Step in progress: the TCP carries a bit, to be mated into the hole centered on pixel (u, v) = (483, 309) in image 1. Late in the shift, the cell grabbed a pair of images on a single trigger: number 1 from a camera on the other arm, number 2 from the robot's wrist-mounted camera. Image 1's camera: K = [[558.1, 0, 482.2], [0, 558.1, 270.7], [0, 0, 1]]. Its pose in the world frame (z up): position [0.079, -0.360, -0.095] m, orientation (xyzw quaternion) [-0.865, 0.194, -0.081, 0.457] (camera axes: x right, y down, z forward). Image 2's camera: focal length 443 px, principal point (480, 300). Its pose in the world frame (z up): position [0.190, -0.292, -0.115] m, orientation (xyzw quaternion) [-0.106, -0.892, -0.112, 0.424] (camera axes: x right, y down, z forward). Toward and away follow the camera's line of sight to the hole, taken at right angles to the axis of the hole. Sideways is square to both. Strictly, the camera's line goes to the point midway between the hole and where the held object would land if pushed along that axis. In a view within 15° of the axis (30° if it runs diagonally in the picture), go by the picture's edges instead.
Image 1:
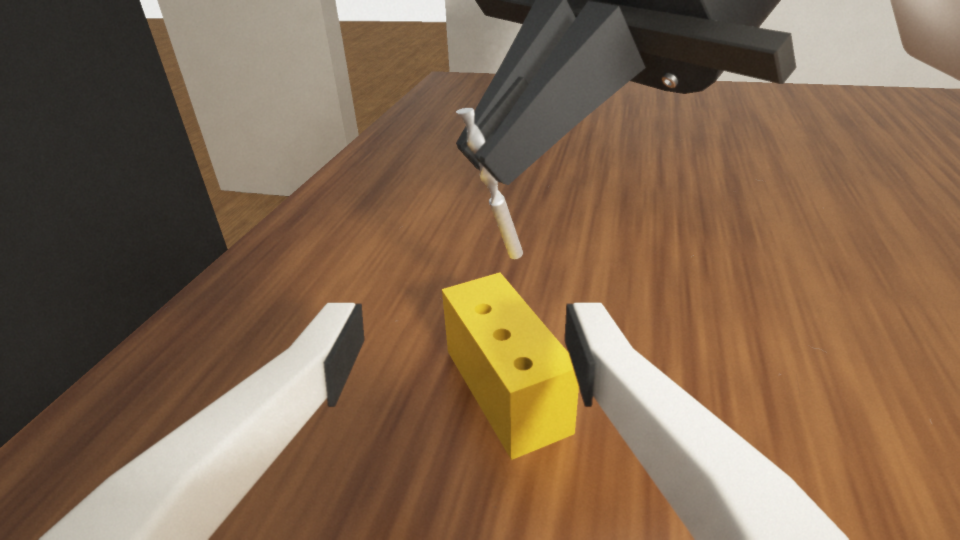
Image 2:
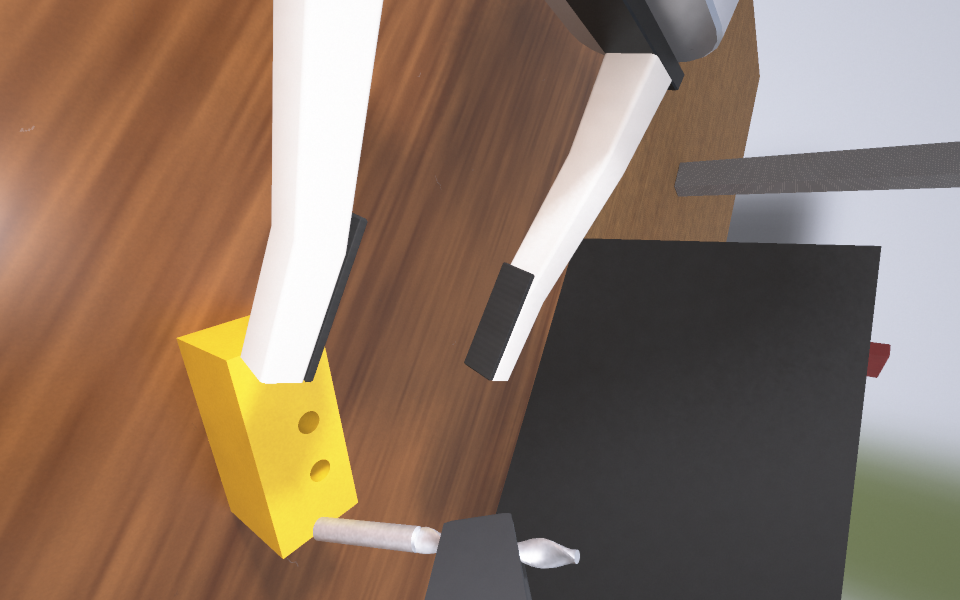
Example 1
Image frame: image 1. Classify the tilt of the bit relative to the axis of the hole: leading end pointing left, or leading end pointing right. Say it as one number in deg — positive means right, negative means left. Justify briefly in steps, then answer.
Leading end at (516, 254)
50 mm back along its center line: (475, 141)
If it were straight, that would be at (515, 114)
The difference has a component of 40.8 px left
At about 3.44 px/mm, that's 40.8 / 3.44 = 11.9 mm
Its rear end leans asin(11.9 / 50) = 14° that way, so its leading end points right
Final answer: 14
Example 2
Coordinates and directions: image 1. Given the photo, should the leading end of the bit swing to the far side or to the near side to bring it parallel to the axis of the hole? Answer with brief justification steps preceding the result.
If it were straight, the bit would be seen about 57° from end-on
It's seen about 43° from end-on
Its rear end leans 57 - 43 = 14° to the near side, so its leading end points to the far side
Final answer: Near side
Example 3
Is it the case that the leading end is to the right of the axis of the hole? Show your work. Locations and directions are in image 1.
Leading end at (516, 254), hole at (483, 309)
Gap along the axis ≈ 20.3 mm
Pushed straight in, it lands at (516, 300)
Its miss has a component of 33.4 px right
Scale that way ≈ 2.72 px/mm
Offset = 33.4 / 2.72 = 12.3 mm
Final answer: Yes
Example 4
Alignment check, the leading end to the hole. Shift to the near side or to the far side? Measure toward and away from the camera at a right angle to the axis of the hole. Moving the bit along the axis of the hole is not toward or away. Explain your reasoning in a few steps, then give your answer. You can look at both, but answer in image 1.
Image 1: leading end at (516, 254), hole at (483, 309)
Image 2: leading end at (319, 528), hole at (320, 470)
Let g be the gap along the axis, d the offset away from image 1's camera, and s the offset to the right in image 1
s ≈ 12.2 mm
In image 1 it looks 18.4 mm out along the axis: 0.78 g + 0.62 d - 0.02 s = 18.4
In image 2 it looks 10.4 mm across the axis (down is positive): 0.84 d + 0.54 s = 10.4
Solving: g = 20.3 mm, d = 4.5 mm
Final answer: Near side
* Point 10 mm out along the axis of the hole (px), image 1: (482, 286)
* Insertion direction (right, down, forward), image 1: [0.04, 0.82, 0.57]
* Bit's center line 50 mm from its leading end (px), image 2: (522, 550)
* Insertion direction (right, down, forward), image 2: [-0.78, -0.11, 0.61]
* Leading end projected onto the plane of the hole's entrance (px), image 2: (275, 495)
